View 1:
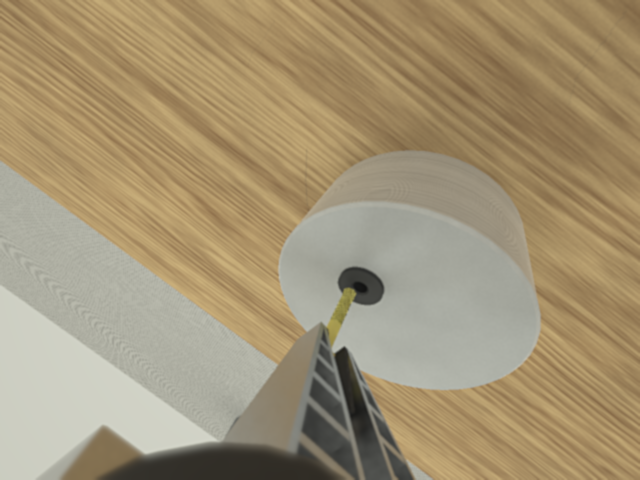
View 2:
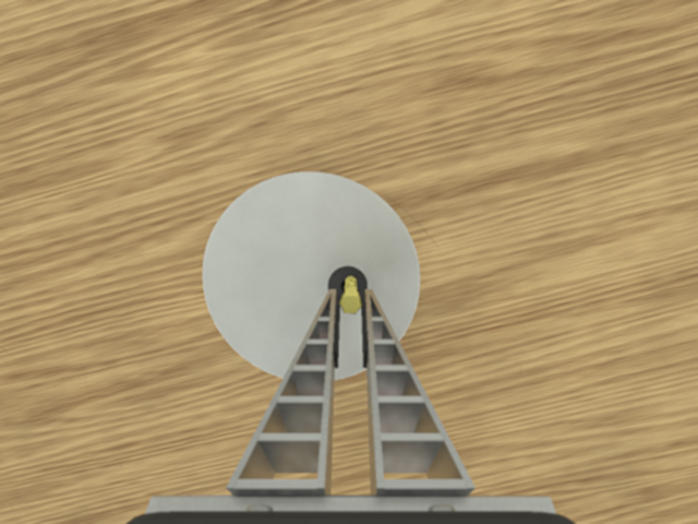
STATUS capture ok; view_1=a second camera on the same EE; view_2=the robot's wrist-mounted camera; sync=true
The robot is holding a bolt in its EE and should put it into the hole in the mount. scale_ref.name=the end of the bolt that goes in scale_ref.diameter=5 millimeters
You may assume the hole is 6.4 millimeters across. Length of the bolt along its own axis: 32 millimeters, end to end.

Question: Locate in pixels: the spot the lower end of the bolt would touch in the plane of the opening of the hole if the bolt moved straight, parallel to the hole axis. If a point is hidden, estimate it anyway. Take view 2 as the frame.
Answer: [350, 279]

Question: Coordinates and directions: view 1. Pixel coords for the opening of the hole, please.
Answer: [359, 288]

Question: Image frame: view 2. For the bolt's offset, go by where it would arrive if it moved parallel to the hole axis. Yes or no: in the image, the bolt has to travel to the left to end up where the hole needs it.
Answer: Yes

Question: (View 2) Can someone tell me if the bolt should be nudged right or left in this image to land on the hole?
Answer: It should be nudged left.

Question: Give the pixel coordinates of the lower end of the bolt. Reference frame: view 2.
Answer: [350, 281]

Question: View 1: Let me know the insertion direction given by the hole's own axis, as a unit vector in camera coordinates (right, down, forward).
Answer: [0.39, -0.56, 0.73]

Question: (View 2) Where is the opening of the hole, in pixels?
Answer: [347, 286]

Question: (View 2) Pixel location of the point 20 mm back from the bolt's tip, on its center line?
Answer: [350, 294]

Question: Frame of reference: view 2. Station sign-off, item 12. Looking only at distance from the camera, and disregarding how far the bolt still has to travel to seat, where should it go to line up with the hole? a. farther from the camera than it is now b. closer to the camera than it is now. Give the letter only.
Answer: a

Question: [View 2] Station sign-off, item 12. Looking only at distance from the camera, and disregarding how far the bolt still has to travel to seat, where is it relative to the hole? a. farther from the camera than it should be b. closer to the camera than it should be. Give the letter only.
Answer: b

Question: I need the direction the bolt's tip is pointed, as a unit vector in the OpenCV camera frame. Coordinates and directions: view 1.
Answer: [0.39, -0.56, 0.73]

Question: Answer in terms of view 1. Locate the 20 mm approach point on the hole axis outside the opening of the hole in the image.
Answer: [343, 326]

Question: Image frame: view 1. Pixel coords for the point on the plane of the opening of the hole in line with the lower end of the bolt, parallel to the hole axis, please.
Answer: [351, 288]

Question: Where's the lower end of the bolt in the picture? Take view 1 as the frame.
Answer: [349, 292]

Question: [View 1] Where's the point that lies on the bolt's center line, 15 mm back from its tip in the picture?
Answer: [336, 320]

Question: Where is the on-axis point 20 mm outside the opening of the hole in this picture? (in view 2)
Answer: [347, 300]

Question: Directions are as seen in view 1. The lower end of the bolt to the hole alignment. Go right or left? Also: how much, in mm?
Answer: 3.0 mm right

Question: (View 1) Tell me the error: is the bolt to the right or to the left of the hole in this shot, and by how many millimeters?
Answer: To the left, 3.0 millimeters
